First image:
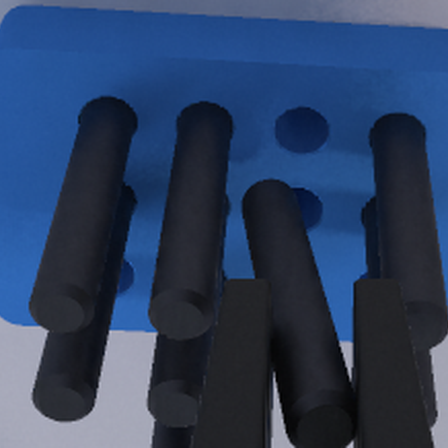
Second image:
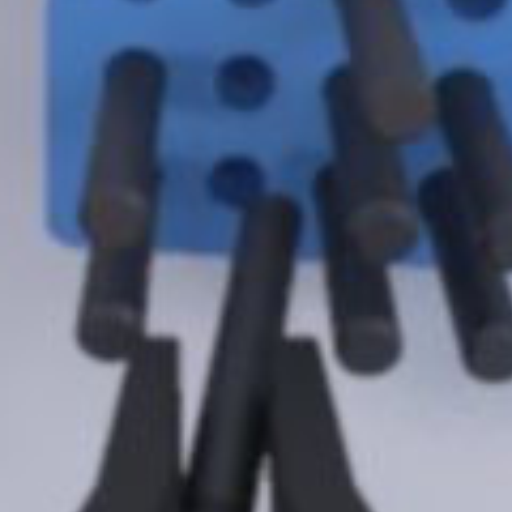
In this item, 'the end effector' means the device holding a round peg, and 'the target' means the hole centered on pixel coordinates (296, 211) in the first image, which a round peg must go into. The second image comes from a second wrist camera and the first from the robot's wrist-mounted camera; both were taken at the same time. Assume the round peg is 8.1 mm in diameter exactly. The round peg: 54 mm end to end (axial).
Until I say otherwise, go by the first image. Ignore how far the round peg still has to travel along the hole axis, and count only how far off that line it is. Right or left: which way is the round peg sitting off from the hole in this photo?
left
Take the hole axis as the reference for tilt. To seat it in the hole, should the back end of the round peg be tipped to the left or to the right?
left
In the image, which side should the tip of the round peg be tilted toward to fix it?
Right
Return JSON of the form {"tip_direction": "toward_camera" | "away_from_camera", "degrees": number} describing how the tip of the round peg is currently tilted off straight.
{"tip_direction": "away_from_camera", "degrees": 11}
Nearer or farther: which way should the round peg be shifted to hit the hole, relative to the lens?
Farther
